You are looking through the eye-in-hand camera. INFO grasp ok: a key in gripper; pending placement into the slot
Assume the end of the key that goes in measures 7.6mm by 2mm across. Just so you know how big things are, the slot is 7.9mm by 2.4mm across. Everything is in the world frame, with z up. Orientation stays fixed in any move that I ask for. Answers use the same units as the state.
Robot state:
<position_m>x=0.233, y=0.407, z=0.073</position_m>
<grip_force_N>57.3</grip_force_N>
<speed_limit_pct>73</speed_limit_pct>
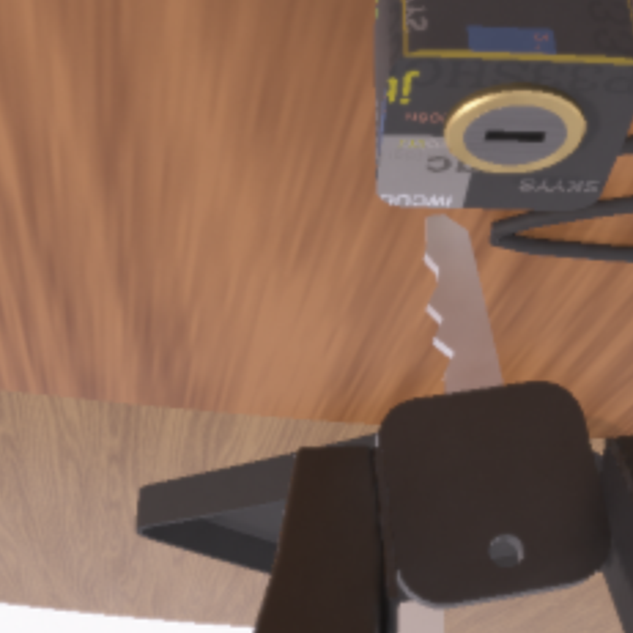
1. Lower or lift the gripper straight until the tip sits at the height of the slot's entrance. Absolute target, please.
x=0.233, y=0.407, z=0.067
